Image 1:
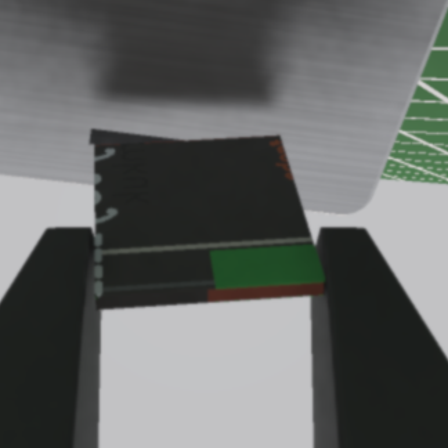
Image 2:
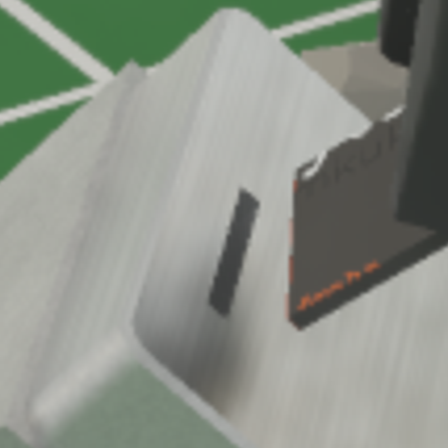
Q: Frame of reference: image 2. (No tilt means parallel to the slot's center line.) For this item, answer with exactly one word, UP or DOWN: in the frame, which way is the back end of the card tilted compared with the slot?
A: DOWN

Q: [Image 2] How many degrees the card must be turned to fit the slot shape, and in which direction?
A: 11° clockwise

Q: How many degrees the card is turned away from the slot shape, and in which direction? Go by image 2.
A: 11° counterclockwise

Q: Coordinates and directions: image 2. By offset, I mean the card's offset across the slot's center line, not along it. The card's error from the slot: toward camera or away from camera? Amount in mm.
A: Away from camera, 1.0 mm.

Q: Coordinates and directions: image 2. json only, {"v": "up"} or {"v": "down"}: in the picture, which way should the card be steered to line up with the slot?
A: {"v": "up"}

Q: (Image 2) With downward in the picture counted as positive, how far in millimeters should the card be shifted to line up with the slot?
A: -4.0 mm

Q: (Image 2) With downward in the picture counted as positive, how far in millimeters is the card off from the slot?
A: +4.0 mm
